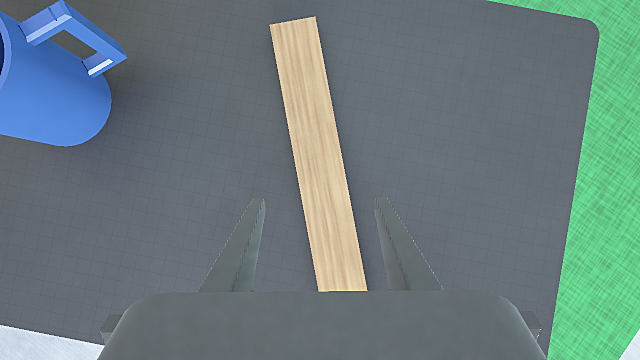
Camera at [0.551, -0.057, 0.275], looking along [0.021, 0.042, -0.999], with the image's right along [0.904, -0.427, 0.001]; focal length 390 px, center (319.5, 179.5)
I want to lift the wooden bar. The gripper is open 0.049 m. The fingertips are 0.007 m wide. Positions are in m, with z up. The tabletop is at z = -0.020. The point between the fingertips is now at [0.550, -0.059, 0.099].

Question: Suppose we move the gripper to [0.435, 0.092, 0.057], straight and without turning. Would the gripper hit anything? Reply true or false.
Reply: true

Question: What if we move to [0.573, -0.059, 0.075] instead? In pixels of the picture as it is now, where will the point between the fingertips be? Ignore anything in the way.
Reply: [360, 184]

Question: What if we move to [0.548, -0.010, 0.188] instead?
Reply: [218, 18]

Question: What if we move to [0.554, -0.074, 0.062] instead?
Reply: [337, 225]

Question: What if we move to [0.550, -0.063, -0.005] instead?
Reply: [322, 207]
